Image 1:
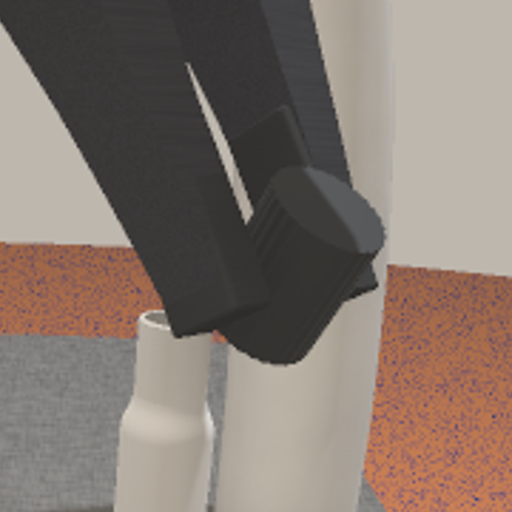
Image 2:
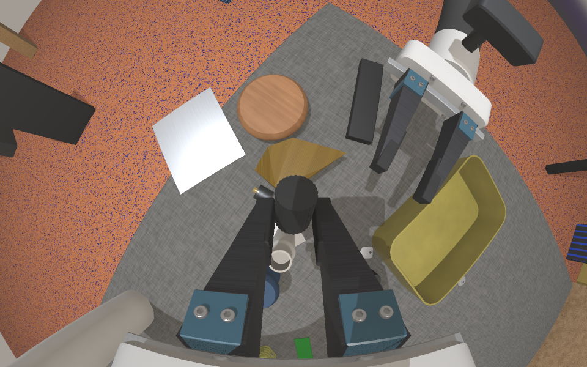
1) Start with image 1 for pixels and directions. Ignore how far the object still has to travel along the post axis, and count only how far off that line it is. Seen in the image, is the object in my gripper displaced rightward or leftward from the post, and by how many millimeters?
Rightward, 15 mm
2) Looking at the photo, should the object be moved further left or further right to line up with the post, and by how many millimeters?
Further left, 15 mm
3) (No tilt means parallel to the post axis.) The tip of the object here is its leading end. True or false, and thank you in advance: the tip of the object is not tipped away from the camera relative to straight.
False
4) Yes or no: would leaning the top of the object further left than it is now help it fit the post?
yes
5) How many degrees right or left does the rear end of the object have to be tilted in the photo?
21° left.
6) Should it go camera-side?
No.
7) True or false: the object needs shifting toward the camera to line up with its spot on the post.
False
